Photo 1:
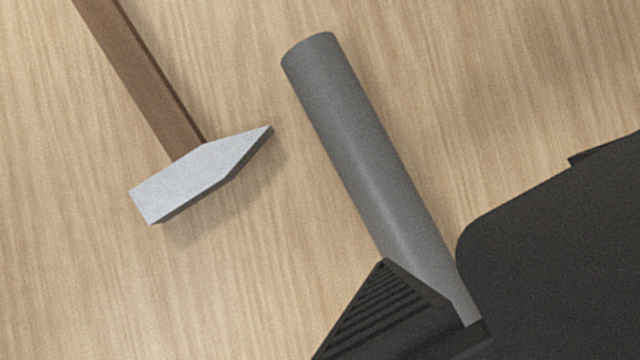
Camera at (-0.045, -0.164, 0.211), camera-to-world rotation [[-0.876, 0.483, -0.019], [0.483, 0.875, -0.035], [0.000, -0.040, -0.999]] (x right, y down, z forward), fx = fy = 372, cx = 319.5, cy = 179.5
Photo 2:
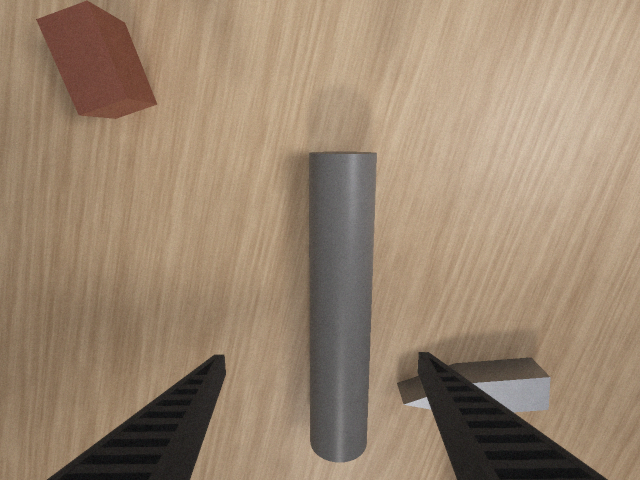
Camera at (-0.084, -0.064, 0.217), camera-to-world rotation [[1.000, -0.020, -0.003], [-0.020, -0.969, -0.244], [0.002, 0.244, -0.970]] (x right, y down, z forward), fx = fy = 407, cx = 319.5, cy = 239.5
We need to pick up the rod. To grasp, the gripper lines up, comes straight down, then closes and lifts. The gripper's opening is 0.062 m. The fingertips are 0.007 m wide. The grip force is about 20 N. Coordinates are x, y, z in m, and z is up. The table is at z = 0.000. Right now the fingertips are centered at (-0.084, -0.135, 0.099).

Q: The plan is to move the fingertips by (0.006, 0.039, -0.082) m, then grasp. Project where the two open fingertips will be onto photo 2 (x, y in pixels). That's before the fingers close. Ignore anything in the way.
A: (268, 204) and (393, 202)

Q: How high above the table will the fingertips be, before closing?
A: 0.017 m

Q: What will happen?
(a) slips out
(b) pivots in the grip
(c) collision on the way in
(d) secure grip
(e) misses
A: d
